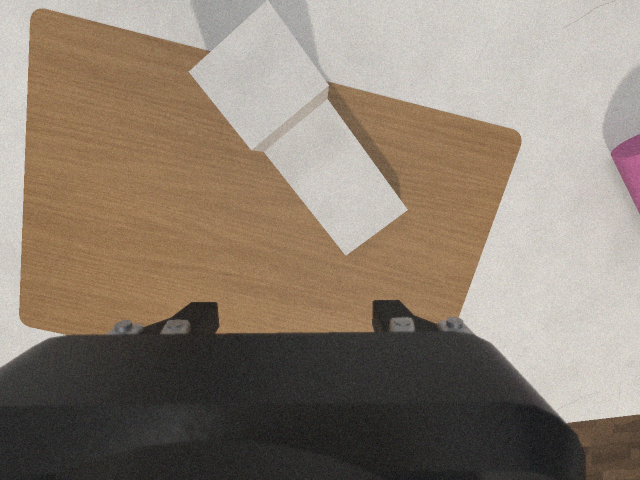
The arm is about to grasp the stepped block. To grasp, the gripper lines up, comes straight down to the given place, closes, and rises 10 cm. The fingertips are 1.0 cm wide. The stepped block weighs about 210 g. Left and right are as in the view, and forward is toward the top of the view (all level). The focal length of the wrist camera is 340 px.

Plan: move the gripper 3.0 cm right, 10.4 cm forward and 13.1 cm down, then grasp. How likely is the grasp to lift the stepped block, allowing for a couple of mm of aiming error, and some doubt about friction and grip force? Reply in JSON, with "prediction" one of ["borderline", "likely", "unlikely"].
{"prediction": "unlikely"}

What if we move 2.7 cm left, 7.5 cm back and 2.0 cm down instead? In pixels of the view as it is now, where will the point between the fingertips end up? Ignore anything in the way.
(244, 442)

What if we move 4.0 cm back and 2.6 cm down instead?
(301, 369)

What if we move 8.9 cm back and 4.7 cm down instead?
(304, 425)

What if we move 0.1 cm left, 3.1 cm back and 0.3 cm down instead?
(295, 383)

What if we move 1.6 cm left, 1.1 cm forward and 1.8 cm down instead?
(258, 268)

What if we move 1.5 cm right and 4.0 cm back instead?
(335, 409)

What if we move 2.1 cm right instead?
(352, 314)
